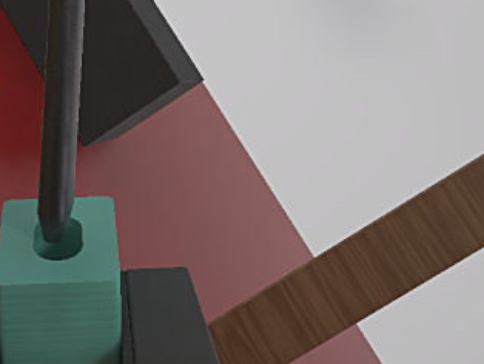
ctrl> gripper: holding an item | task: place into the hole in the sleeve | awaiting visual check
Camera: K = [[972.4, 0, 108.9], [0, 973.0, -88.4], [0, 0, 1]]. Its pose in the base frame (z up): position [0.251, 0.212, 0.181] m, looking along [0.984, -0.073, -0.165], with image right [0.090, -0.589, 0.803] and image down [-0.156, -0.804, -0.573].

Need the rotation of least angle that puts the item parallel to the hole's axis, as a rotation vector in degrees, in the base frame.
[-3, -9, 11]
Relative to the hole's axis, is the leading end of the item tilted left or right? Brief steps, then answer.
Leading end at (54, 236)
30 mm back along its center line: (65, 23)
If it were straight, that would be at (47, 37)
The difference has a component of 19.1 px right
At about 7.37 px/mm, that's 19.1 / 7.37 = 2.6 mm
Its back end leans asin(2.6 / 30) = 5° that way, so its leading end points left
Answer: Left
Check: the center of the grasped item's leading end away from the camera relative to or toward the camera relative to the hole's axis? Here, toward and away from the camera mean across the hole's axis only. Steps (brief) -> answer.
Leading end at (54, 236), hole at (58, 237)
Gap along the axis ≈ 0.8 mm
Pushed straight in, it lands at (54, 241)
Its miss has a component of 4.0 px toward the camera
Scale that way ≈ 4.16 px/mm
Offset = 4.0 / 4.16 = 1.0 mm
Answer: Toward
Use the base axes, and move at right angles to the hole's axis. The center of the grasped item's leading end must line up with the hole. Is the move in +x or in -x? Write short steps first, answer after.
Move right ≈ 0.6 mm, along [0.16, -0.57, 0.81]
Move away from the camera ≈ 1.0 mm, along [0.98, 0.18, -0.07]
x: 0.6 × 0.16 + 1.0 × 0.98 = 1.1 mm
Answer: +x
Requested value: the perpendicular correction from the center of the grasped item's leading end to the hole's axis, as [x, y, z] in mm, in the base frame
[1.0, -0.2, 0.4]
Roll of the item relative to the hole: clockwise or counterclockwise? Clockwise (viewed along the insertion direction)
Clockwise
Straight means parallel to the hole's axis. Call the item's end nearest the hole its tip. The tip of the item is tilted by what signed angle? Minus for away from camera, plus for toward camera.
+14°
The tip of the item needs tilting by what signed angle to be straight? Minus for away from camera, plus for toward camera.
-14°
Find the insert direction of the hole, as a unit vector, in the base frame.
[0.11, -0.80, -0.59]
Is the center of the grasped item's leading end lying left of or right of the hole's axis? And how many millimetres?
Left, 0.6 mm
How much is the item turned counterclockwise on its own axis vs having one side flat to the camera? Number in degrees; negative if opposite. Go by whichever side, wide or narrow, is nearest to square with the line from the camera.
-11
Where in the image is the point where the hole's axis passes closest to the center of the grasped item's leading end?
(58, 232)
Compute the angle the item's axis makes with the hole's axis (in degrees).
15°
